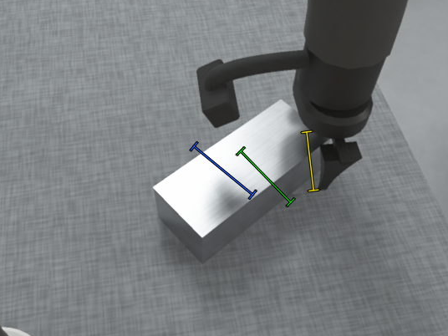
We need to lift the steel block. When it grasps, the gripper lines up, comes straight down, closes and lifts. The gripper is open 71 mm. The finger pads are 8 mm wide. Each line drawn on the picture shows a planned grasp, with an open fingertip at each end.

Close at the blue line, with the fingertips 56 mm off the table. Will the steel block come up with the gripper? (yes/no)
no
